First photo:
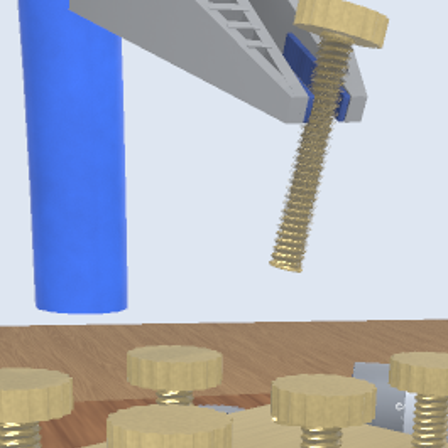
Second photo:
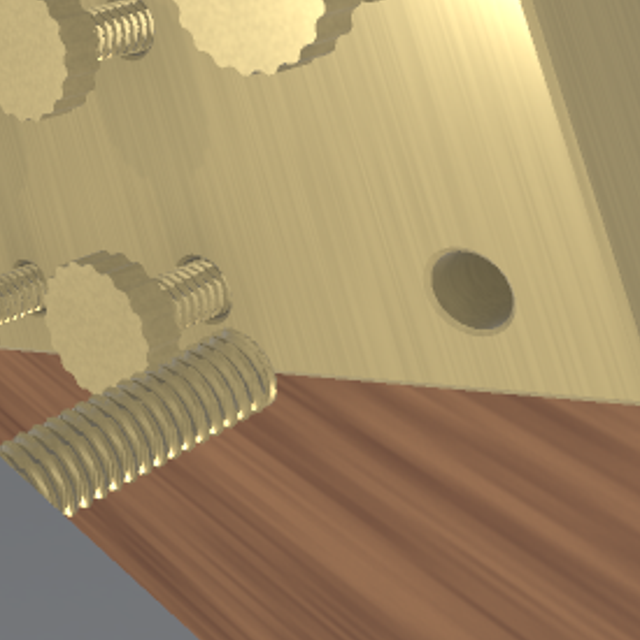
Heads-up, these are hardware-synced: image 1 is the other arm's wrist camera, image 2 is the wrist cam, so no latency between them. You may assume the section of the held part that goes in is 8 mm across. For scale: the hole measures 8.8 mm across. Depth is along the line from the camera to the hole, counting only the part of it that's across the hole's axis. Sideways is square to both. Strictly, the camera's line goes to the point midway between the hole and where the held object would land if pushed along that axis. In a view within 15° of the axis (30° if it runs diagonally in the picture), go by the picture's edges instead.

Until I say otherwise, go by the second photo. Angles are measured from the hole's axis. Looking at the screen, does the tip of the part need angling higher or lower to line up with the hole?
Lower

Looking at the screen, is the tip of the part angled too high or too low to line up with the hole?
Too high

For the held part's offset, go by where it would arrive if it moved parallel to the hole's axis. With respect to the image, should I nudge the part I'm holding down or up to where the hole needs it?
down

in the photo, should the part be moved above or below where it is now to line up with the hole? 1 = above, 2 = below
2

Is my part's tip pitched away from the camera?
No.

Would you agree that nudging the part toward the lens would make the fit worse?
Yes

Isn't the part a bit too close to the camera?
Yes

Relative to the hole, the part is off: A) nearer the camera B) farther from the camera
A
